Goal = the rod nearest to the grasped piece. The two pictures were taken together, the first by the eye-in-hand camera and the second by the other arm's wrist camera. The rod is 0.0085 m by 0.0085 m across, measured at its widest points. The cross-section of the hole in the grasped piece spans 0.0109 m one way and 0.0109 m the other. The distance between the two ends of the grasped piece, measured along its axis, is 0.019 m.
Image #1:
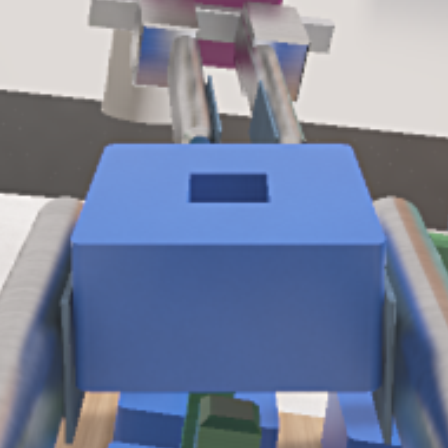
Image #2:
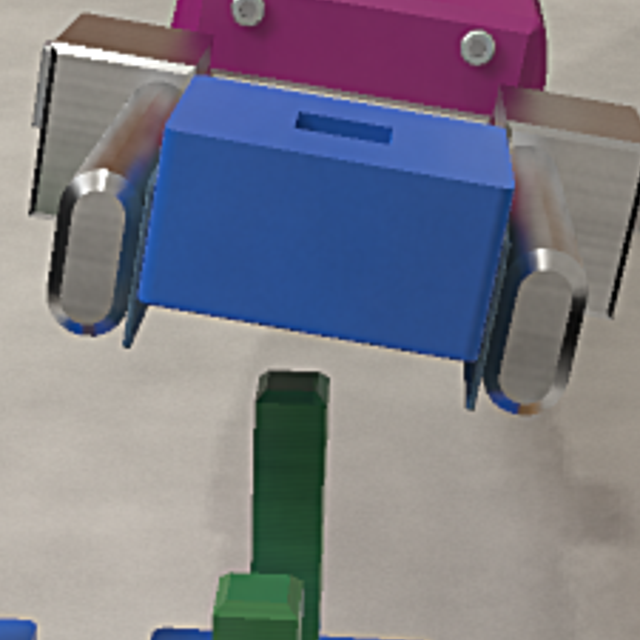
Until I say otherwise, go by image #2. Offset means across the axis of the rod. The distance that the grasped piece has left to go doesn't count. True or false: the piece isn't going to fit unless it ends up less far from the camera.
False

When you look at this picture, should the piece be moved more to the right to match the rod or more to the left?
left

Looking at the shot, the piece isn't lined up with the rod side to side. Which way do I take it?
Left

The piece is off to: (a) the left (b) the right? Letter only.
b

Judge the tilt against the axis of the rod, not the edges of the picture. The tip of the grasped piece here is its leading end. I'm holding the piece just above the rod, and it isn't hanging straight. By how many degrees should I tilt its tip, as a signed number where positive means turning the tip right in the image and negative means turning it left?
8.6°

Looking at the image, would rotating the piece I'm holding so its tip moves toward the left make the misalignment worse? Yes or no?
Yes

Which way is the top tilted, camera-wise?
Away from the camera.

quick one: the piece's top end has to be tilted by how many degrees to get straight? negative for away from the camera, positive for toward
+6.5°

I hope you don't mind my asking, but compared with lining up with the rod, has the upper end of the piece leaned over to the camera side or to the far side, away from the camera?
Far side
